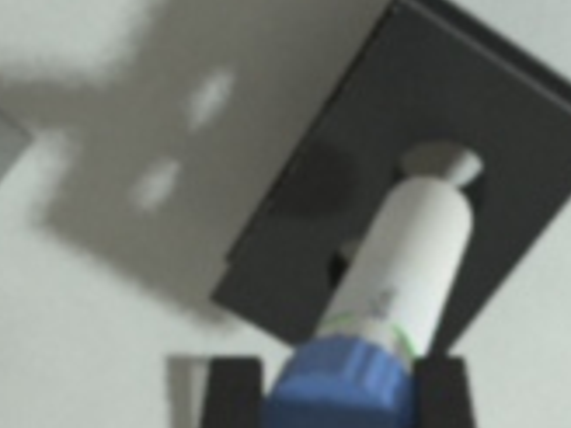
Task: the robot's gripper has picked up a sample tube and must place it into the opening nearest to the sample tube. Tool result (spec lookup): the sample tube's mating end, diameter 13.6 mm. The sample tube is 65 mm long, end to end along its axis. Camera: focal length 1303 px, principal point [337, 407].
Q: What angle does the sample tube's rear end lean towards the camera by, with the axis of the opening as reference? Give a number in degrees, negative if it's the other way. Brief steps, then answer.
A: Tip at [427, 216]
50 mm back along its center line: [357, 373]
If it were straight, that would be at [412, 382]
The difference has a component of 2.5 px towards the camera
At about 7.09 px/mm, that's 2.5 / 7.09 = 0.4 mm
Its rear end leans asin(0.4 / 50) = 0° that way
Answer: 0
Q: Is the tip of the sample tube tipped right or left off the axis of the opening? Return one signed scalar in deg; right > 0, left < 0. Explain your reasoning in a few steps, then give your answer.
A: Tip at [427, 216]
50 mm back along its center line: [357, 373]
If it were straight, that would be at [412, 382]
The difference has a component of 55.8 px left
At about 8.24 px/mm, that's 55.8 / 8.24 = 6.8 mm
Its rear end leans asin(6.8 / 50) = 8° that way, so its tip points right
Answer: 8
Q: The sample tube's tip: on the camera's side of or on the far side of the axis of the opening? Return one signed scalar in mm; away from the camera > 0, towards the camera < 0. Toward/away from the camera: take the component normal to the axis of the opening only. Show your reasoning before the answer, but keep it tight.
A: Tip at [427, 216], opening at [438, 186]
Gap along the axis ≈ 12.2 mm
Pushed straight in, it lands at [430, 186]
Its miss has a component of 0.3 px away from the camera
Scale that way ≈ 5.82 px/mm
Offset = 0.3 / 5.82 = 0.1 mm
Answer: 0.1
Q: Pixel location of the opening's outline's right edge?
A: [486, 190]
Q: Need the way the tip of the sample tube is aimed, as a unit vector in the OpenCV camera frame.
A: [0.23, -0.50, 0.83]
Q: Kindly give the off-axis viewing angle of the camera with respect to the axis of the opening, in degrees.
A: 22°
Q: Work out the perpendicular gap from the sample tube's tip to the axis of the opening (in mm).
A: 1.3 mm
